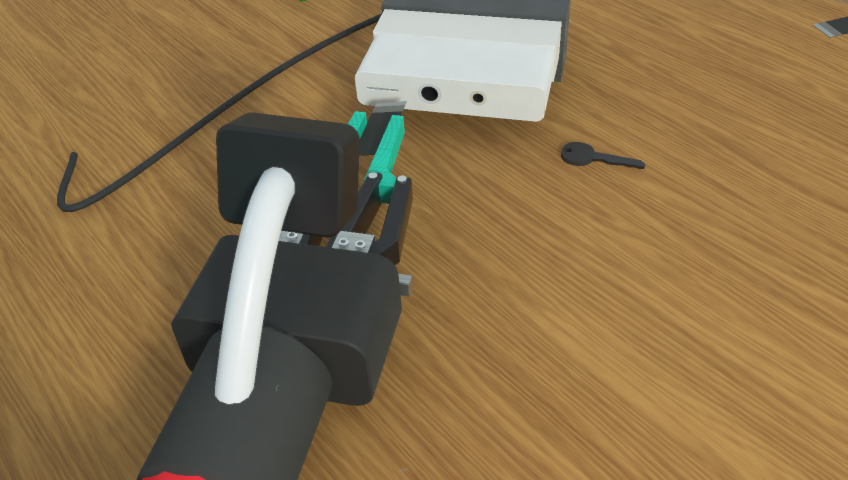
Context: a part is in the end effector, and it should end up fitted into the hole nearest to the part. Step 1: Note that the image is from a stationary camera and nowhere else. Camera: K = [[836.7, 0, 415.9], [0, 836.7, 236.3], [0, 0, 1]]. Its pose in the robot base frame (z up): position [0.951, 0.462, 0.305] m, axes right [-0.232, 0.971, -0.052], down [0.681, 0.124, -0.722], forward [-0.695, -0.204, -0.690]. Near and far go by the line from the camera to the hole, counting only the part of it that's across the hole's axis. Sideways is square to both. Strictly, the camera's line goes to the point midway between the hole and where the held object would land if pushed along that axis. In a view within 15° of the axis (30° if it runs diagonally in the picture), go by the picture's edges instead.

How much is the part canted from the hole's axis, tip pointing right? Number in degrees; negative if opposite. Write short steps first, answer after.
Tip at [391, 102]
30 mm back along its center line: [377, 133]
If it were straight, that would be at [377, 133]
The difference has a component of 0.0 px right
At about 1.84 px/mm, that's 0.0 / 1.84 = 0.0 mm
Its rear end leans asin(0.0 / 30) = 0° that way
=> 0
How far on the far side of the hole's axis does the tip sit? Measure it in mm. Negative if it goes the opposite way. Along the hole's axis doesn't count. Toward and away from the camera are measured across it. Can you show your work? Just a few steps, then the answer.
Tip at [391, 102], hole at [382, 89]
Gap along the axis ≈ 11.4 mm
Pushed straight in, it lands at [396, 91]
Its miss has a component of 4.6 px towards the camera
Scale that way ≈ 1.38 px/mm
Offset = 4.6 / 1.38 = 3.3 mm
=> -3.3
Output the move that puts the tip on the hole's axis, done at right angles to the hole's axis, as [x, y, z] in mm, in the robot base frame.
[0.0, -8.5, 0.3]
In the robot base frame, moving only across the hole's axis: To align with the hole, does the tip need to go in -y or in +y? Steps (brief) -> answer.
Move right ≈ -7.9 mm, along [0.00, 0.91, -0.42]
Move away from the camera ≈ 3.3 mm, along [0.00, -0.42, -0.91]
y: -7.9 × 0.91 + 3.3 × -0.42 = -8.6 mm
=> -y
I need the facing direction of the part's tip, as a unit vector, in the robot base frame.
[-1.00, 0.00, 0.00]
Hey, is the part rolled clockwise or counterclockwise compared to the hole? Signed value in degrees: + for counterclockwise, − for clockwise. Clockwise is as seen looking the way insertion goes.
10
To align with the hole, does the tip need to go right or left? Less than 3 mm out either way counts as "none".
left
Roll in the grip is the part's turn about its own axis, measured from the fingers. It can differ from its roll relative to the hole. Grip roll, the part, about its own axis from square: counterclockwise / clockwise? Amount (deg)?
counterclockwise, 10°
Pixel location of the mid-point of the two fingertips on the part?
[379, 122]
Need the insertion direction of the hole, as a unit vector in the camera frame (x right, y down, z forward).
[0.23, -0.68, 0.69]
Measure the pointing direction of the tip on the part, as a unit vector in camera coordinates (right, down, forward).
[0.23, -0.68, 0.69]
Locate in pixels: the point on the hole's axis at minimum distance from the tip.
[377, 100]
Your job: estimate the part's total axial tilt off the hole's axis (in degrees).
0°
